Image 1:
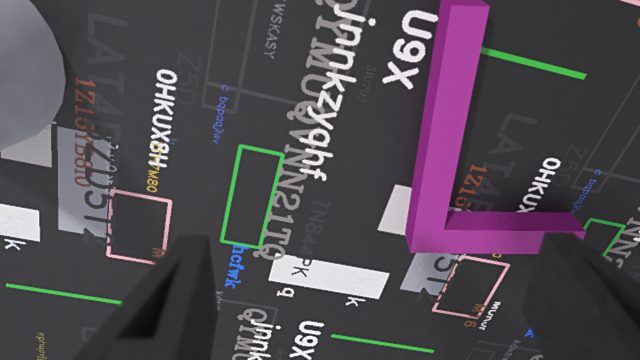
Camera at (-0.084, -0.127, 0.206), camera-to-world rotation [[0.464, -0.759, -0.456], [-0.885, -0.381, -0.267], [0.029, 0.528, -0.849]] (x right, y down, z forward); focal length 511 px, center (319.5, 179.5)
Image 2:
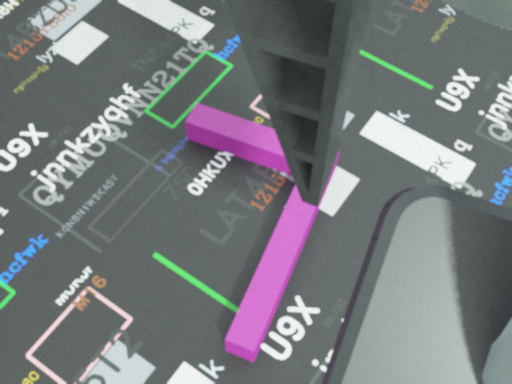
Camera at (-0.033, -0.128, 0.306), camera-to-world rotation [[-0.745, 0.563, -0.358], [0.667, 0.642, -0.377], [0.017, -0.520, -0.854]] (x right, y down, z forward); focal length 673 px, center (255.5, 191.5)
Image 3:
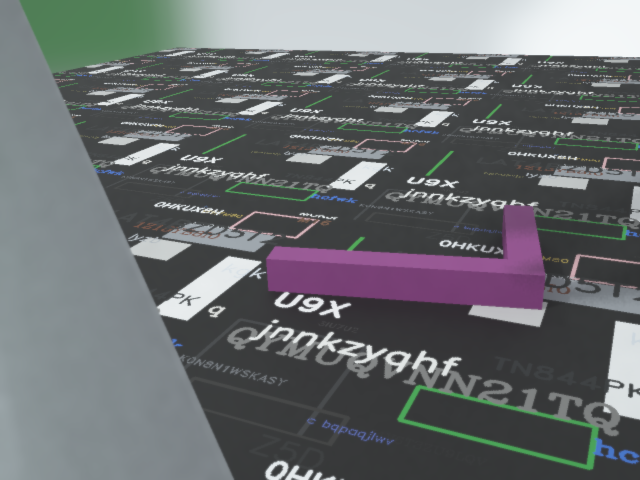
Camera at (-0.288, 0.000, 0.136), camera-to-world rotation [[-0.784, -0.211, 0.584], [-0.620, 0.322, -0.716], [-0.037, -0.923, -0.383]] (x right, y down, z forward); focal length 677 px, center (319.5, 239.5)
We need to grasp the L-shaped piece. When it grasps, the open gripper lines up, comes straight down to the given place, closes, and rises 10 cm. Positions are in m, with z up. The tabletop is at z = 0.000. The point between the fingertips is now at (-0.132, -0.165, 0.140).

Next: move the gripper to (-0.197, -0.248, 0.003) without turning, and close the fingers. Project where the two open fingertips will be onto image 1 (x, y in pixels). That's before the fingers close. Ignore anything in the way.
(362, 229) and (472, 228)

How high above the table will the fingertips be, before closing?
0.003 m

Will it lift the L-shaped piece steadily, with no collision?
No

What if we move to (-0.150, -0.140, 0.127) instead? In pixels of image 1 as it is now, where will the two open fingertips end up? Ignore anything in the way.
(68, 249) and (351, 246)

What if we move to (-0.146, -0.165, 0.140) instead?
(186, 326) and (484, 322)

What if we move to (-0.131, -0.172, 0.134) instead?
(254, 263) and (552, 260)
